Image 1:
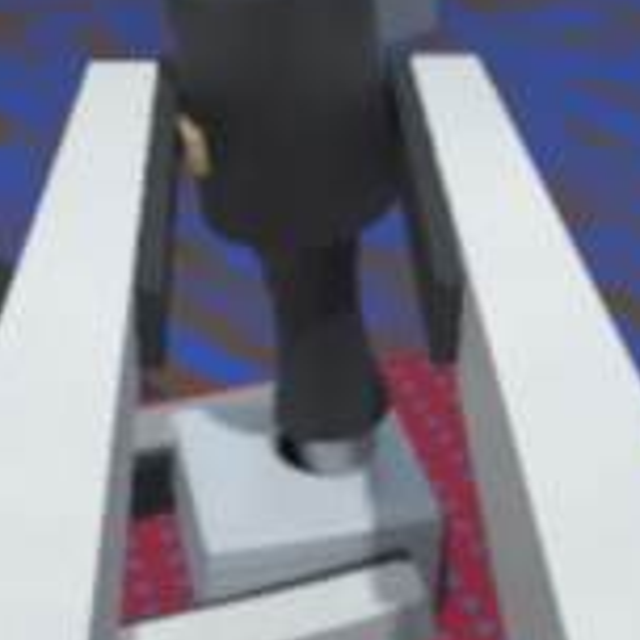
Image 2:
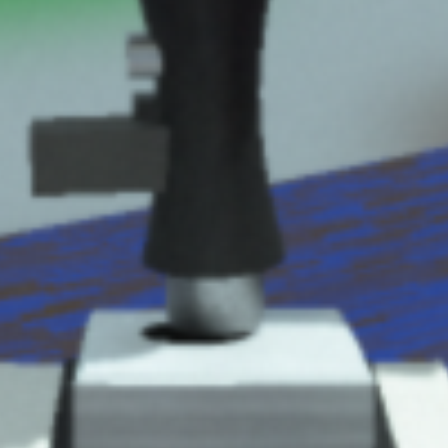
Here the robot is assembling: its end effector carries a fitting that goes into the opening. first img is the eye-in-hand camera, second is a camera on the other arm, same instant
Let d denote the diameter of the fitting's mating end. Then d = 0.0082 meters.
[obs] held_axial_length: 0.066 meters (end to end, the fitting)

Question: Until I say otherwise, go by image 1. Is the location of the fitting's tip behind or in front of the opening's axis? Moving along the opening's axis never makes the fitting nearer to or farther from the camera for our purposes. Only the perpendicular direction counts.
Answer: In front
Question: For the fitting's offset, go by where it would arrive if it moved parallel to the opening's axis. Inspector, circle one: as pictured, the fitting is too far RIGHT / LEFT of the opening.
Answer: Right
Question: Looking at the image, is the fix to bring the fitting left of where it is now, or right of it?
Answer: The fix is to bring it left.
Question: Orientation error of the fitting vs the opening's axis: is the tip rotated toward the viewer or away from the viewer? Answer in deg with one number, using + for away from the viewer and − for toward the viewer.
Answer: -0.3
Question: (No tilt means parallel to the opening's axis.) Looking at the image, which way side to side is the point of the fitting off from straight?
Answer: Right
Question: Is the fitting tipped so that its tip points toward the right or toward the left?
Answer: Its tip points toward the right.
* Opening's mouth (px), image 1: (320, 445)
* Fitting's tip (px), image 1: (338, 448)
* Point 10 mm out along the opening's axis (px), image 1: (322, 370)
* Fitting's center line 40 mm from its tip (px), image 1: (286, 110)
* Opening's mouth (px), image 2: (196, 332)
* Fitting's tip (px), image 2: (216, 320)
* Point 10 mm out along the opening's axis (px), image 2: (196, 213)
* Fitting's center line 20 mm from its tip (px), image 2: (207, 86)
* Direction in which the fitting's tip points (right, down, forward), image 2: [0.04, 0.99, 0.13]
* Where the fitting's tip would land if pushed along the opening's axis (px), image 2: (216, 328)
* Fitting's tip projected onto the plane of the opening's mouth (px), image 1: (338, 453)
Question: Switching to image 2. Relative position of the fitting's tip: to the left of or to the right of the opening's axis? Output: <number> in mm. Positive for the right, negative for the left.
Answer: 1.7
